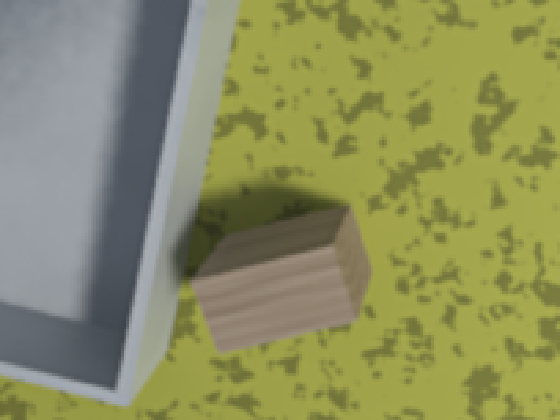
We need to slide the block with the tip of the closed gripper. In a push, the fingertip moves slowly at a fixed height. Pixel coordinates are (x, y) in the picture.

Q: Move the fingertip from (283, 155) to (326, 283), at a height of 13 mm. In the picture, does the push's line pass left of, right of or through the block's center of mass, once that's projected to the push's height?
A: Right of it

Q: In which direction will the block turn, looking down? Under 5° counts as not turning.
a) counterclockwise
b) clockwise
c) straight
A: b
